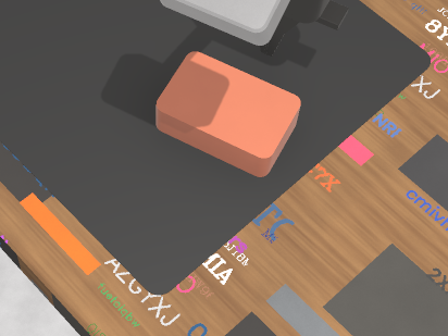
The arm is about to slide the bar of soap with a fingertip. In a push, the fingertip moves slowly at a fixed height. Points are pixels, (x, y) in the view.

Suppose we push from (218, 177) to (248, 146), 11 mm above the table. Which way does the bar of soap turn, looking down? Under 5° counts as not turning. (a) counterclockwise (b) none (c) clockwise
a
